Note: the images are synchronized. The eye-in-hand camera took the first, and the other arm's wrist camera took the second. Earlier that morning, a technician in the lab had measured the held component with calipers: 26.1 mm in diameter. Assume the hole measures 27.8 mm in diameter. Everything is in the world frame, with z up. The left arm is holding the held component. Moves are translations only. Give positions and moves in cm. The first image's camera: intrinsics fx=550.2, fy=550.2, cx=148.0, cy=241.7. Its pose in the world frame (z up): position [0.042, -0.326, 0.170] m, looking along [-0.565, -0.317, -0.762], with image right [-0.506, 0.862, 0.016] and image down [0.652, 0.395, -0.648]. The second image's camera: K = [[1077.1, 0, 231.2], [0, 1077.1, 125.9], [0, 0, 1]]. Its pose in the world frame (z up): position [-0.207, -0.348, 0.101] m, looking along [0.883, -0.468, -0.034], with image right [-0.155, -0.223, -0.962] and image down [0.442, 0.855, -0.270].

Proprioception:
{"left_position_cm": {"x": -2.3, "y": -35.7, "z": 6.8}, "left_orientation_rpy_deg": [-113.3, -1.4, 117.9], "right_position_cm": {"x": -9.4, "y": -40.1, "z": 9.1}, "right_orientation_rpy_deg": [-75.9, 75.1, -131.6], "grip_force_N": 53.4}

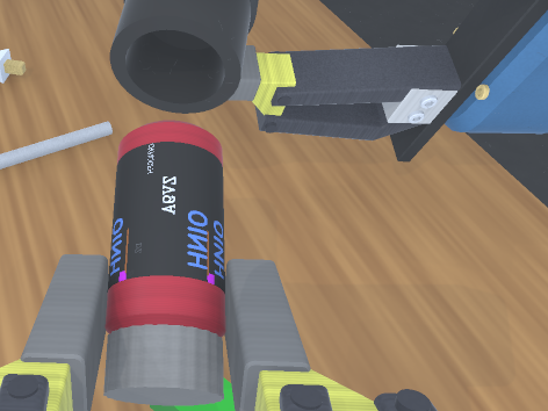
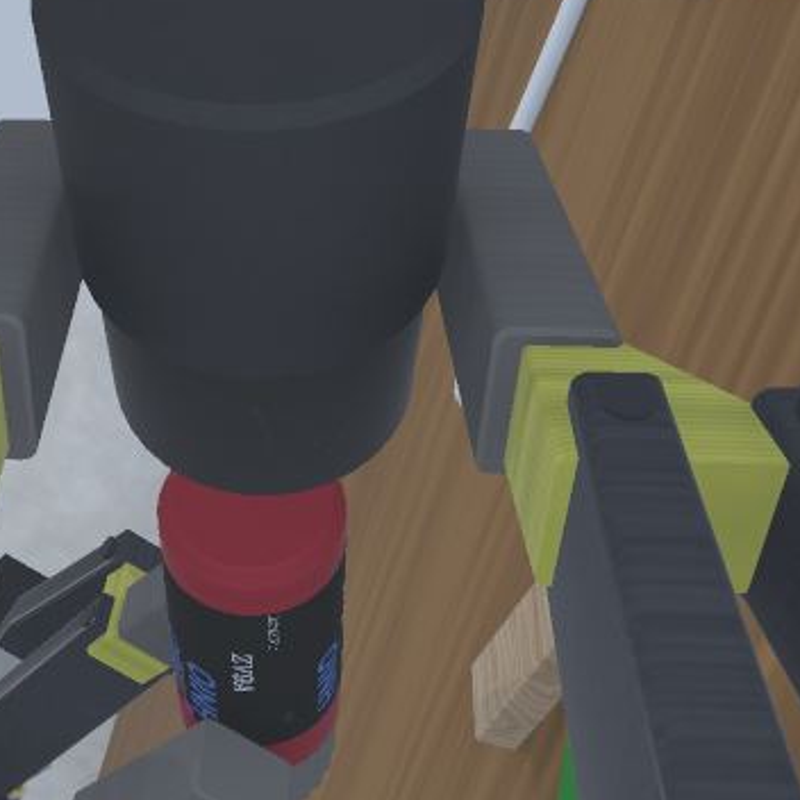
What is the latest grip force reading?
53.4 N
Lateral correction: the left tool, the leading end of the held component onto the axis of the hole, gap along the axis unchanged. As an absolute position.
{"x": -2.2, "y": -36.1, "z": 6.7}
